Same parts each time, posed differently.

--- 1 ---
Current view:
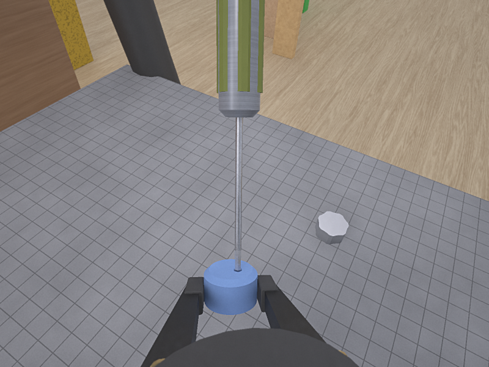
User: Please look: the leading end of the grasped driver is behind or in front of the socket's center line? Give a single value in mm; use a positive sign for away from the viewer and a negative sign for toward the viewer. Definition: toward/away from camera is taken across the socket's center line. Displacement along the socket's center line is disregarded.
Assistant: 0.0

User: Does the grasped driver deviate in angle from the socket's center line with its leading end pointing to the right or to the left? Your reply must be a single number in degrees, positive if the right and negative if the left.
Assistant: 0.0

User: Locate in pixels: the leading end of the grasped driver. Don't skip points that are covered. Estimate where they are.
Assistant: (237, 269)

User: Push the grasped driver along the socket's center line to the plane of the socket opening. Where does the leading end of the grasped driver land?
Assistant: (237, 269)

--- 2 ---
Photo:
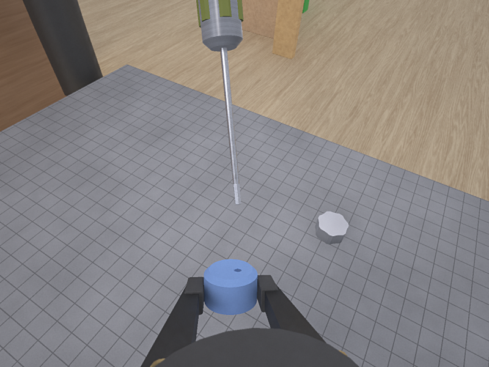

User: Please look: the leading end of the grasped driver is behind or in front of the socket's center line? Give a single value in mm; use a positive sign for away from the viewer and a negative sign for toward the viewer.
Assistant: 8.4

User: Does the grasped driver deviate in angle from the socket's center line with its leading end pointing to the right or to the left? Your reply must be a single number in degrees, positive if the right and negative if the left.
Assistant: 5.7

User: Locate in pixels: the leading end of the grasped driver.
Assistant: (238, 204)

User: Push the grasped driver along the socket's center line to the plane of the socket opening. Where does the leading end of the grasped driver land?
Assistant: (237, 261)

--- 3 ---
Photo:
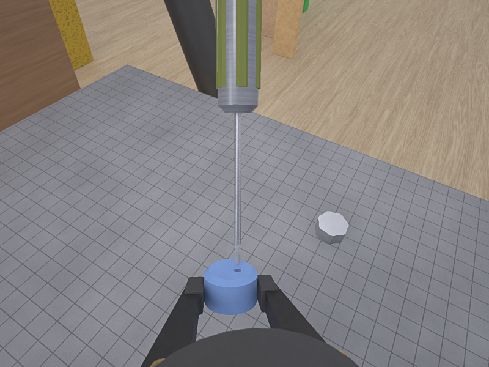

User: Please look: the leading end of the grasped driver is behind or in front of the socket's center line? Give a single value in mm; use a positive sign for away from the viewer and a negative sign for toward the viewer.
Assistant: 2.2

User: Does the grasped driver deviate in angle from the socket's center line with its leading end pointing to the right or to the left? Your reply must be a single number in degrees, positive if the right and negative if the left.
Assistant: 0.3

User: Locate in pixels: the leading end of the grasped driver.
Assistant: (237, 263)

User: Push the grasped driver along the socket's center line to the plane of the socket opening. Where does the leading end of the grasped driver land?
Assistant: (237, 267)

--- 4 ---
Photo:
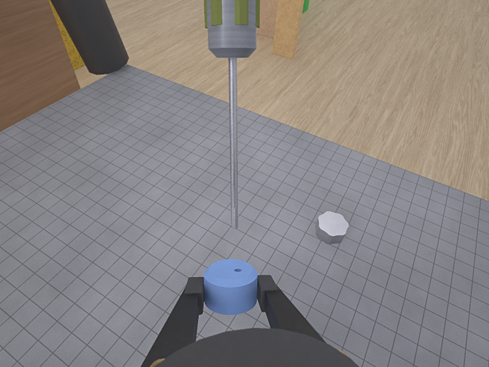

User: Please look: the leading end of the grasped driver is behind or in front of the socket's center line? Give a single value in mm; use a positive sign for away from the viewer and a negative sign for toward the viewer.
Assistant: -4.0

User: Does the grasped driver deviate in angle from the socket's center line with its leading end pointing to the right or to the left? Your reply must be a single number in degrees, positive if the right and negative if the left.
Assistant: 0.9

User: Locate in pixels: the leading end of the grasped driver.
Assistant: (234, 227)

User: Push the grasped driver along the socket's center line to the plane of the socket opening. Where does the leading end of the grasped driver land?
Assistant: (234, 273)

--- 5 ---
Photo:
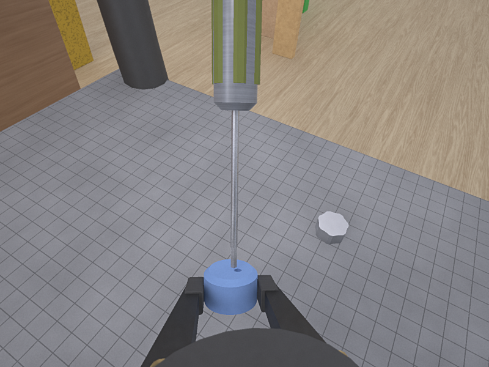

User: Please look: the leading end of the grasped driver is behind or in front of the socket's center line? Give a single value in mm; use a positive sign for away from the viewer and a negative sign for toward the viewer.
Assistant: -3.1

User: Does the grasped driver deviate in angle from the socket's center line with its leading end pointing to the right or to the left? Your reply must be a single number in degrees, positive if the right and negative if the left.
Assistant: -0.3

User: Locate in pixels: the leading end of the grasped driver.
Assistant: (233, 266)

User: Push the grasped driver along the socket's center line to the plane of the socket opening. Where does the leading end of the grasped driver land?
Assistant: (233, 272)

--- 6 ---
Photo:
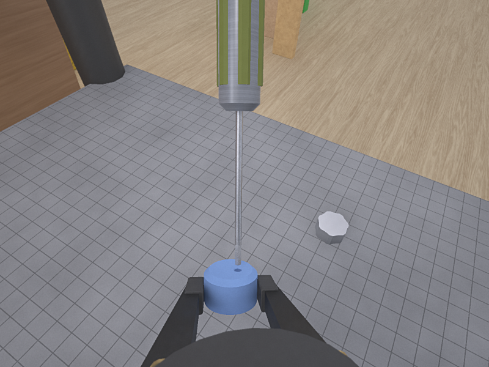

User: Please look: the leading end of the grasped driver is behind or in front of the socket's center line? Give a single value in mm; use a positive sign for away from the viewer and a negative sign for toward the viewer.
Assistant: 0.0

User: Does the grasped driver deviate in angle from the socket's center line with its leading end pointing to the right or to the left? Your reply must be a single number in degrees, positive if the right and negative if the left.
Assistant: 0.0

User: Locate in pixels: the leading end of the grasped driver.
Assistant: (237, 264)

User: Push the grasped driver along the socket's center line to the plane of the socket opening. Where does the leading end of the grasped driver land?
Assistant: (237, 269)
